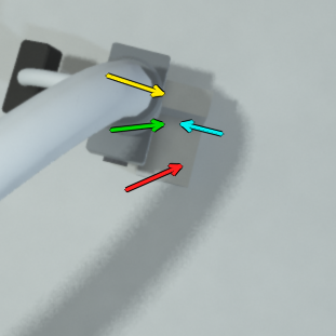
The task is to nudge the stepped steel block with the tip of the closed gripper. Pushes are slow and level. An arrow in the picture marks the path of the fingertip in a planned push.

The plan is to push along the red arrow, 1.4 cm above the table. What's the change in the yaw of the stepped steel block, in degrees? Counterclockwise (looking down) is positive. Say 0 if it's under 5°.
21
